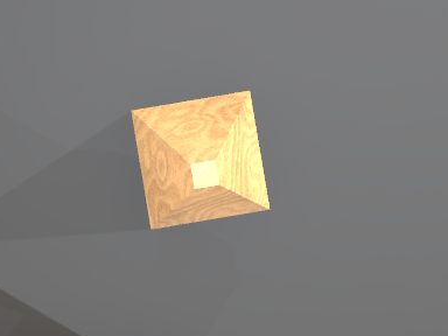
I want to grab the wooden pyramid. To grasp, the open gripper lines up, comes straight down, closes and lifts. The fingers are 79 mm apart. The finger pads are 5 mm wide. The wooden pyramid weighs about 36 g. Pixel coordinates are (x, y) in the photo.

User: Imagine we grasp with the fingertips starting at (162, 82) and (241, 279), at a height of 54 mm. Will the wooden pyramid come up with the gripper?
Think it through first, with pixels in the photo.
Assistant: Way in: clear.
Between the pads: nothing. They close 9 mm short of it.
Answer: No
